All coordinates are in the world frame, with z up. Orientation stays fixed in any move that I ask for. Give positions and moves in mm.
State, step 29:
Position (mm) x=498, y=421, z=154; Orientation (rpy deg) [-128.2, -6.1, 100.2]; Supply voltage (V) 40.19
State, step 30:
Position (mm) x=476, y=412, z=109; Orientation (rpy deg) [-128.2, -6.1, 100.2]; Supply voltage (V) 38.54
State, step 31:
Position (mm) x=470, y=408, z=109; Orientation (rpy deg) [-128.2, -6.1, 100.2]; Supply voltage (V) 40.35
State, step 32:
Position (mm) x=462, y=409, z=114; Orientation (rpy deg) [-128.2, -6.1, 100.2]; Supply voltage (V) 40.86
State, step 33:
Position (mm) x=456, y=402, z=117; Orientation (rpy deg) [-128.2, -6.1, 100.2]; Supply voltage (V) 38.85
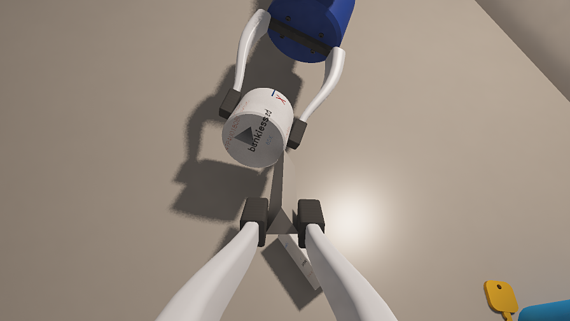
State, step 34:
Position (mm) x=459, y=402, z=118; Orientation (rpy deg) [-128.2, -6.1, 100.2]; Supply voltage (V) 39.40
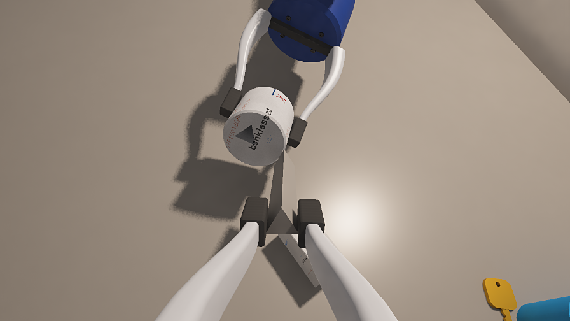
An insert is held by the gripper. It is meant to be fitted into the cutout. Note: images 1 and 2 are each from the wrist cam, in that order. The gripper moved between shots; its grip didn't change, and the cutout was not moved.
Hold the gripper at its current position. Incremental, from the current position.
x=0, y=0, z=0

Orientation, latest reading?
[-128.2, -6.1, 100.2]

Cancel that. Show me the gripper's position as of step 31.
x=470, y=408, z=109
